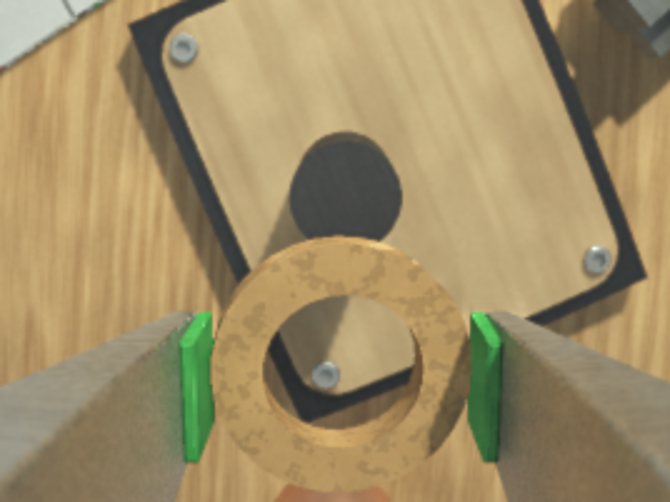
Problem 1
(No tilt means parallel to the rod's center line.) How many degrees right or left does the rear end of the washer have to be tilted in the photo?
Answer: 6° left.
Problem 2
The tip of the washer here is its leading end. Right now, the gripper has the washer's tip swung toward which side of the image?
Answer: Left
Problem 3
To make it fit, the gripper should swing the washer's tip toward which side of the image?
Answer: Right
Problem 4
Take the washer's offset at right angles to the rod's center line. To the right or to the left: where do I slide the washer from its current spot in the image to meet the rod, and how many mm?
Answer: To the right, 1.1 mm
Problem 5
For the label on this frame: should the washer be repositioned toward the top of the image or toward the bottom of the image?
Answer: Top
